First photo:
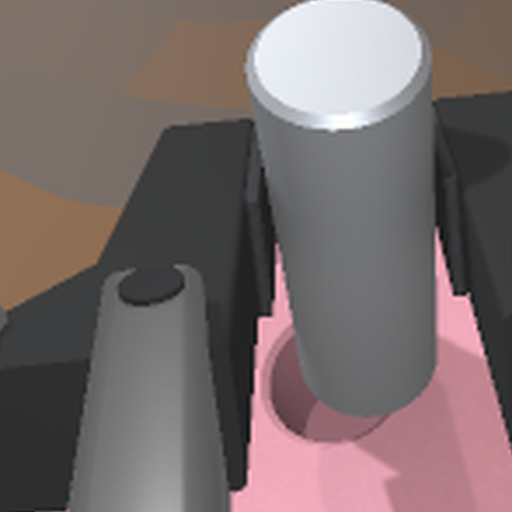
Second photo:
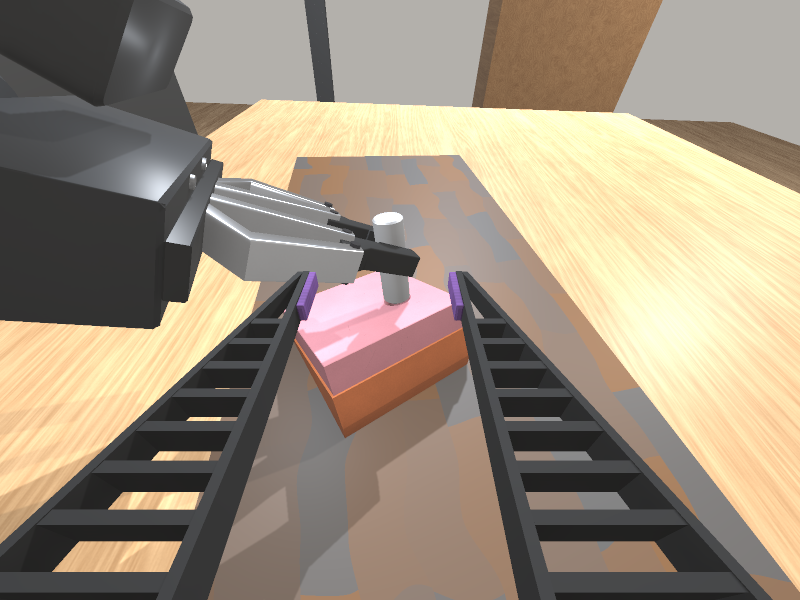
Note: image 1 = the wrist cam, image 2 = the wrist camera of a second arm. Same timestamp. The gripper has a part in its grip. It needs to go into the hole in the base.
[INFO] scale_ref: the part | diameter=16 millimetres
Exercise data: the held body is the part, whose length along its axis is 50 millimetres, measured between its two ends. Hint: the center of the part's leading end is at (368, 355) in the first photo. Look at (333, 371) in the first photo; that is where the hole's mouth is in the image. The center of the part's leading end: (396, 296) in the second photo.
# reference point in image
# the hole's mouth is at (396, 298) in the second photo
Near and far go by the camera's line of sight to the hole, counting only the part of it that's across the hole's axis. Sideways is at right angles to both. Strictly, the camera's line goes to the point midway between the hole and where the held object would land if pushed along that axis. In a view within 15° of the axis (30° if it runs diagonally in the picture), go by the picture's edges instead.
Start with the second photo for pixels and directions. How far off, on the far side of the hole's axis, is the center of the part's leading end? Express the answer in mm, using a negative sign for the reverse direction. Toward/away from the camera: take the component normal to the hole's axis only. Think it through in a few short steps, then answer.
The second photo: tip at (396, 296), hole at (396, 298)
The first photo: tip at (368, 355), hole at (333, 371)
Let g be the gap along the axis, d the offset away from the second photo's camera, and s the offset to the right in the second photo
s ≈ 0.3 mm
In the second photo it looks 1.2 mm out along the axis: 0.9 g + 0.44 d = 1.2
In the first photo it looks 4.4 mm across the axis (right is positive): -0.8 d + 0.6 s = 4.4
Solving: g = 3.9 mm, d = -5.3 mm
Answer: -5.3
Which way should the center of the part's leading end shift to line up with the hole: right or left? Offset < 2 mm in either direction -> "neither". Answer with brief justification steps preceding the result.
Tip at (396, 296), hole at (396, 298)
Gap along the axis ≈ 3.9 mm
Pushed straight in, it lands at (397, 302)
Its miss has a component of 0.5 px right
Scale that way ≈ 1.61 px/mm
Offset = 0.5 / 1.61 = 0.3 mm
Answer: neither
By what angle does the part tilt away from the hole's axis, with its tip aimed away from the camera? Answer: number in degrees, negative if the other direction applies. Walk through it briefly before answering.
If it were straight, the part would be seen about 65° from end-on
It's seen about 55° from end-on
Its back end leans 65 - 55 = 10° toward the camera, so its tip points away from the camera
Answer: +10
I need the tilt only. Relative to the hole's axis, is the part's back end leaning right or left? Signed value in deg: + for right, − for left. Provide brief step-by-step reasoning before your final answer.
Tip at (396, 296)
50 mm back along its center line: (387, 217)
If it were straight, that would be at (381, 213)
The difference has a component of 5.3 px right
At about 1.91 px/mm, that's 5.3 / 1.91 = 2.8 mm
Its back end leans asin(2.8 / 50) = 3° that way, so its tip points left
Answer: +3
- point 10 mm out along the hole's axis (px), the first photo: (311, 330)
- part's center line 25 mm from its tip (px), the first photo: (355, 227)
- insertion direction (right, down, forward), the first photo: [0.24, 0.69, 0.69]
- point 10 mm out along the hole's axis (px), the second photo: (393, 284)
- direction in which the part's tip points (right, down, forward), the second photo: [0.09, 0.80, 0.59]
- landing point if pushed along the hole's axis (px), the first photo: (376, 371)
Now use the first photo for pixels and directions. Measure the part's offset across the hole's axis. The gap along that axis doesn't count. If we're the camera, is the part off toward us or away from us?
toward us
